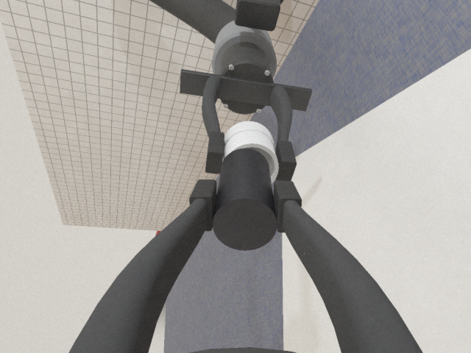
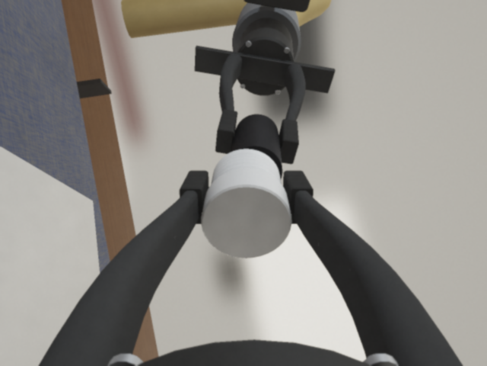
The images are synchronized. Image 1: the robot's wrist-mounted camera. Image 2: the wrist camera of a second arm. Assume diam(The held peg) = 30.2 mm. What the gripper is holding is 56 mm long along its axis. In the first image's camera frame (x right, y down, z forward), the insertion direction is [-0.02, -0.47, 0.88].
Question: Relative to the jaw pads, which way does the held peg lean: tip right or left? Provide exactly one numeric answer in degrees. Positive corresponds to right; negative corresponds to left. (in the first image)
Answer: 0.0
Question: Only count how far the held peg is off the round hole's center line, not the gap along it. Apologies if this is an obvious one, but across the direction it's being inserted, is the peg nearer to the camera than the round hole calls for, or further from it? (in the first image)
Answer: nearer
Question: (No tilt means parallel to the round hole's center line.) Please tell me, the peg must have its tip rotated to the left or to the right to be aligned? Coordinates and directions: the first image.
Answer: To the left.
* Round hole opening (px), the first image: [251, 169]
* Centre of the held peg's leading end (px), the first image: [245, 170]
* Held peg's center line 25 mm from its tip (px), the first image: [244, 191]
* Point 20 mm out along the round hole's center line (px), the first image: [253, 184]
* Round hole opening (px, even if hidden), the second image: [246, 180]
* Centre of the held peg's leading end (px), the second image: [254, 172]
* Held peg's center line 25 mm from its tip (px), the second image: [255, 153]
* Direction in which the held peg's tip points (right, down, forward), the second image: [-0.05, 0.48, -0.88]
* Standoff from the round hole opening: 6.3 mm
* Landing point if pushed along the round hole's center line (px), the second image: [254, 177]
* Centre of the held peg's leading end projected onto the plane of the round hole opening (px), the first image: [244, 165]
